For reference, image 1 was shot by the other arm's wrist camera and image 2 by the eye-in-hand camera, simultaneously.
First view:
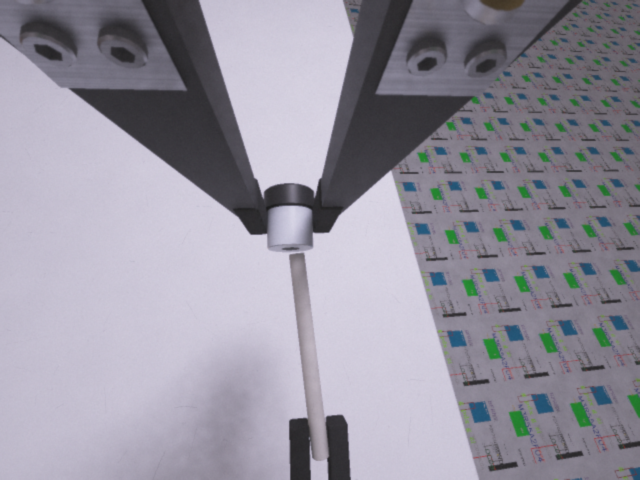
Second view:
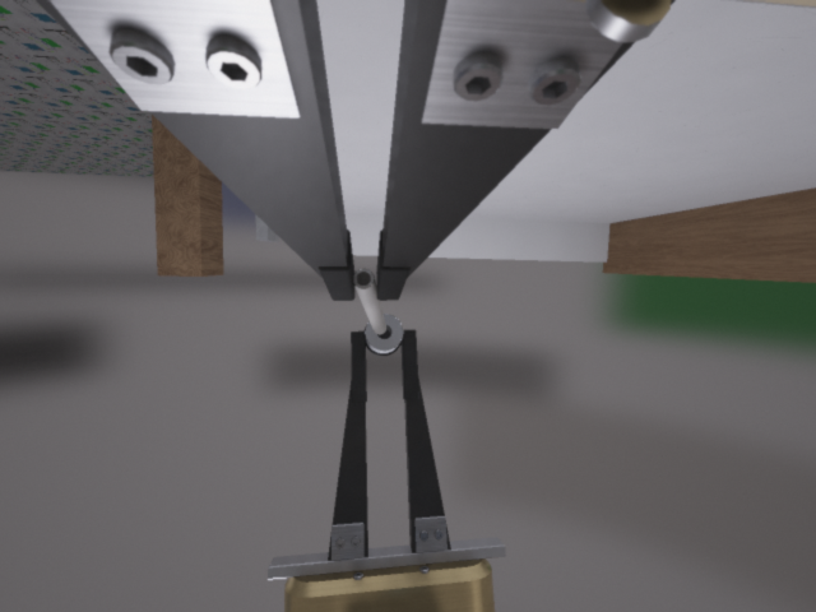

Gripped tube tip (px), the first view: [296, 253]
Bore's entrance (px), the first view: [290, 248]
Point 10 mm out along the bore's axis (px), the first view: [291, 269]
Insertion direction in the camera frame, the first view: [-0.04, -0.98, 0.20]
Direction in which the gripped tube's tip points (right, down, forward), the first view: [-0.13, -0.98, 0.14]
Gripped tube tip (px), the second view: [379, 327]
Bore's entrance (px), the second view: [384, 331]
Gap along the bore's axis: 2 mm
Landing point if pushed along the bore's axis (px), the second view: [379, 328]
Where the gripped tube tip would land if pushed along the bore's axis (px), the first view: [296, 249]

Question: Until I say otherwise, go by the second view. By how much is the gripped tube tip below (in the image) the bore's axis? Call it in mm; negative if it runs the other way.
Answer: -2

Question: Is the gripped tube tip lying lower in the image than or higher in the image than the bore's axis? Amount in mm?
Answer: Higher, 2 mm

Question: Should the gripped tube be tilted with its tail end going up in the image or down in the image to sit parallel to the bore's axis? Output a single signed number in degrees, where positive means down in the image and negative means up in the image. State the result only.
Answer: 3.1

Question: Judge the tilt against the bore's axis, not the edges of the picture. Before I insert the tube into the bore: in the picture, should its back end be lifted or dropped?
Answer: Dropped

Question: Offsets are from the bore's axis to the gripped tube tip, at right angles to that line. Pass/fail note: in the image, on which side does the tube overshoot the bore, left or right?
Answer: Left

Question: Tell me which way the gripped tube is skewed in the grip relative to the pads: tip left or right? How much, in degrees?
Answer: Right, 5.2°
